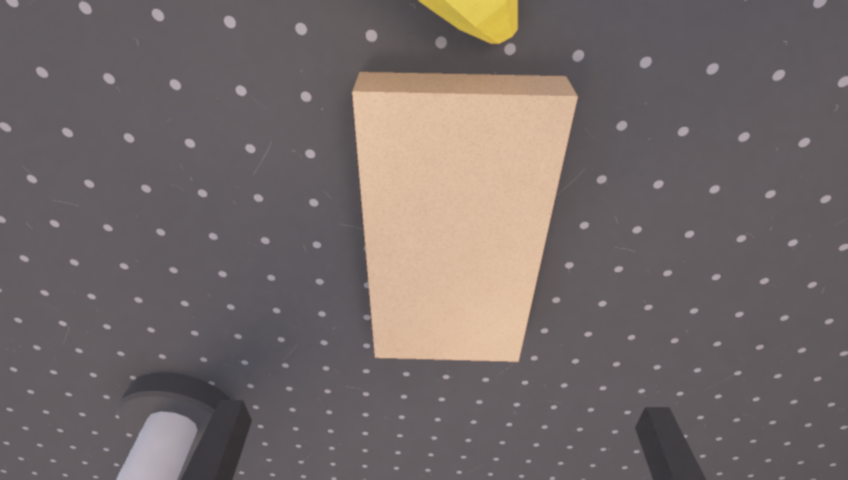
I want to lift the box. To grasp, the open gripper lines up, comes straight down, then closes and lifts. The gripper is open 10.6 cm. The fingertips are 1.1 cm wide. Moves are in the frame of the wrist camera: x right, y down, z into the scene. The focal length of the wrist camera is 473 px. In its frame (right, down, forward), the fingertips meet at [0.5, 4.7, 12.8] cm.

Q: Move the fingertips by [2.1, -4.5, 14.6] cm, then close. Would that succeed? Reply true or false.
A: false

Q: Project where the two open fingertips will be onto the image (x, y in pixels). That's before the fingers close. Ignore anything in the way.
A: [376, 243] and [560, 244]

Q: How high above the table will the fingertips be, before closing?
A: 1.2 cm

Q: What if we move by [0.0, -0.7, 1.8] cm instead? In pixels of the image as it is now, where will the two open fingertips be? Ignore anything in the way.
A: [269, 366] and [613, 372]

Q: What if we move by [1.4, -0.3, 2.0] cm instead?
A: [317, 378] and [656, 384]

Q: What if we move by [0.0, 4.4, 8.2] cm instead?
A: [316, 442] and [555, 446]

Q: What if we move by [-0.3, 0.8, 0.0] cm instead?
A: [237, 441] and [629, 449]

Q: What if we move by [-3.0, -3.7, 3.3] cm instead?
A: [195, 268] and [505, 271]

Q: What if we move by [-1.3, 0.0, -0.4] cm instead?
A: [195, 415] and [597, 422]
